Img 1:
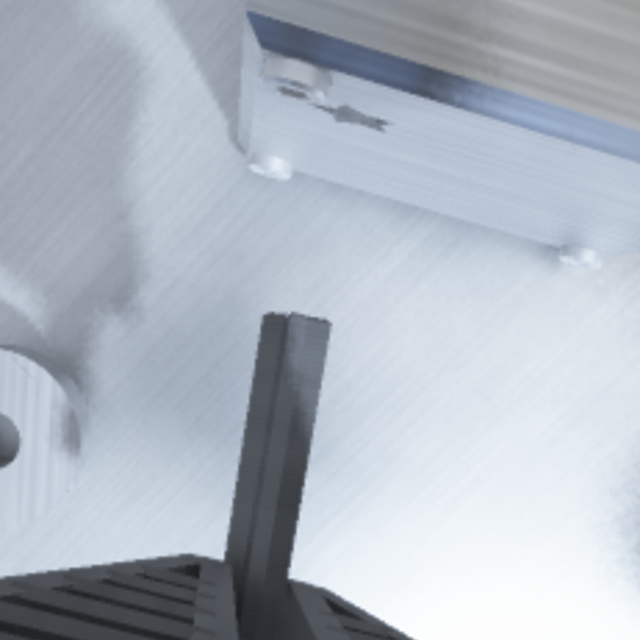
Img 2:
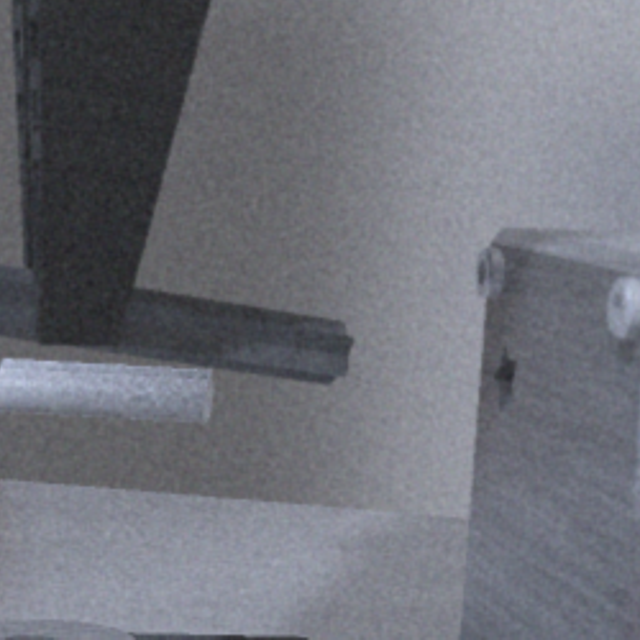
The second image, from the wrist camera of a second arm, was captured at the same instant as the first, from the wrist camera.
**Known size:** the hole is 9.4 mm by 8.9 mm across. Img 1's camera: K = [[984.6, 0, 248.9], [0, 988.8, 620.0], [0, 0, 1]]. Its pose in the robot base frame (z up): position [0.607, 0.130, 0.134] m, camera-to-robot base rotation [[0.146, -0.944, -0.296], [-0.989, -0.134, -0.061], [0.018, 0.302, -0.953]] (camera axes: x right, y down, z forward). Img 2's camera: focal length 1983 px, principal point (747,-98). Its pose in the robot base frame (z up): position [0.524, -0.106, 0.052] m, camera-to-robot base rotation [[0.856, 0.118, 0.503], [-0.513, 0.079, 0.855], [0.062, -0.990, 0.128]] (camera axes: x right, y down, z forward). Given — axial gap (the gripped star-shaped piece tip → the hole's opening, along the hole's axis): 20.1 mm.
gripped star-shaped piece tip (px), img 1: (300,317)
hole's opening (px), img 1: (354,117)
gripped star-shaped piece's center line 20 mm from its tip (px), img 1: (268,507)
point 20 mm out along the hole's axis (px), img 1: (301,317)
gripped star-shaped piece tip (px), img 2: (343,354)
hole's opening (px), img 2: (505,380)
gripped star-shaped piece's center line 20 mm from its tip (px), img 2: (176,328)
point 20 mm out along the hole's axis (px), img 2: (342,378)
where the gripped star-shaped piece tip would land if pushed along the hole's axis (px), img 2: (506,357)
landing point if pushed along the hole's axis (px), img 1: (355,111)
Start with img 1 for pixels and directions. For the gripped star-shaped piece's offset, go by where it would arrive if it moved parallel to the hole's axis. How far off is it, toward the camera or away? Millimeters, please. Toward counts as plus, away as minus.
+2.7 mm
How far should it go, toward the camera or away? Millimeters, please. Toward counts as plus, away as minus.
-2.7 mm
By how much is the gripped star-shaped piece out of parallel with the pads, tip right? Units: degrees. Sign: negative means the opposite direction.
-5
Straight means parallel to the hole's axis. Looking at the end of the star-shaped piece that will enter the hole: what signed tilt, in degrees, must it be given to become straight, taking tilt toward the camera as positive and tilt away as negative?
8°
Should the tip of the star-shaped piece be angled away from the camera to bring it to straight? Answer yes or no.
no
